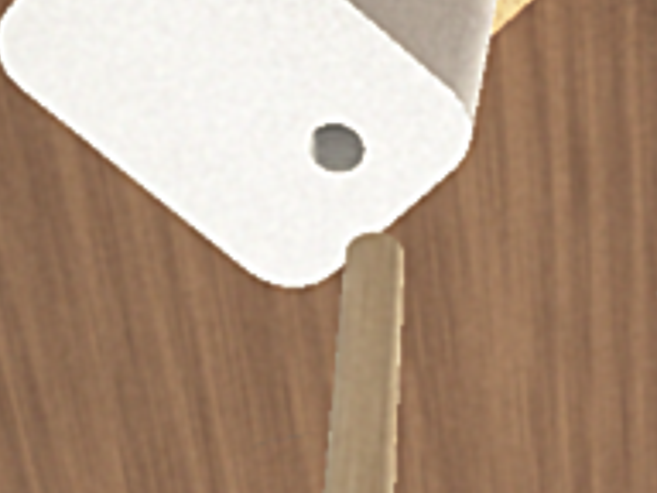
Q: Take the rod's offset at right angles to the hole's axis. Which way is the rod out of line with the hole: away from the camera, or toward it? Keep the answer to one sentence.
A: It is out of line toward the camera.
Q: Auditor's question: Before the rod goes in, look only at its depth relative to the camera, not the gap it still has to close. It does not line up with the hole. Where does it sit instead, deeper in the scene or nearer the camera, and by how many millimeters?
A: Nearer the camera, 5 mm
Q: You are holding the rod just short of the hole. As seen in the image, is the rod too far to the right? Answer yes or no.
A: Yes
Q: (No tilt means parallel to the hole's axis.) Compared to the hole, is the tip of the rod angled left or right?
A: Left.
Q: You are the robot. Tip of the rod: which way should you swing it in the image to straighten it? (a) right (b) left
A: a
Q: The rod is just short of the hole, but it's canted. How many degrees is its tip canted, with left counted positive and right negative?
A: +6°
